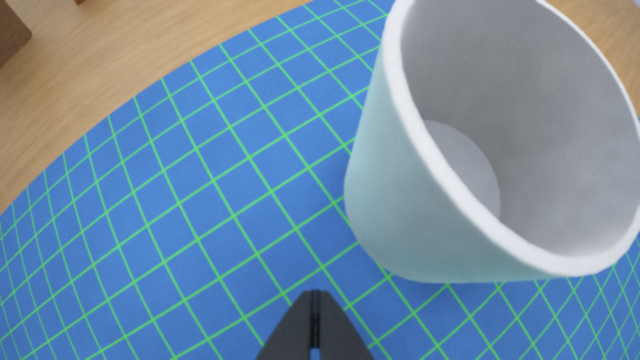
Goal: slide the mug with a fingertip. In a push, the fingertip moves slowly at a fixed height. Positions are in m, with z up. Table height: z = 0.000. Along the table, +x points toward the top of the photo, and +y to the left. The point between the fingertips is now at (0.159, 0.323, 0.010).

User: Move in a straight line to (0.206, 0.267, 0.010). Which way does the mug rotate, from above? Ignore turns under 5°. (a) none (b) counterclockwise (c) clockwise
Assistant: a

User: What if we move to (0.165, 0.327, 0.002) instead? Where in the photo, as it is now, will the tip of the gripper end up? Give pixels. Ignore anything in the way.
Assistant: (305, 292)
